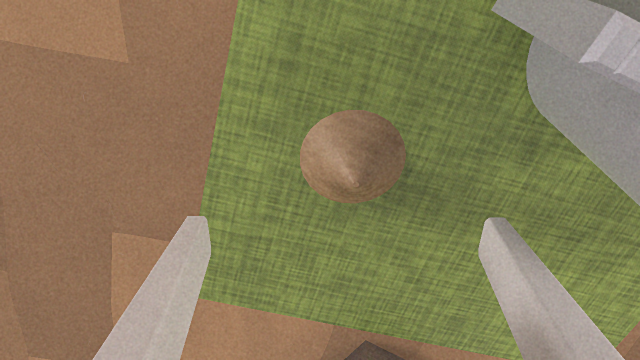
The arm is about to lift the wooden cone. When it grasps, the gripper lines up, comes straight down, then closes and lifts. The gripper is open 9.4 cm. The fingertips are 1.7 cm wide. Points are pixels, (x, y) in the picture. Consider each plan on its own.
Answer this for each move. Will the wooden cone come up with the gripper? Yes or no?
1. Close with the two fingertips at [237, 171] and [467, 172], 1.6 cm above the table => No
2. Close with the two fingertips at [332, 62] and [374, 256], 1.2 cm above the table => No
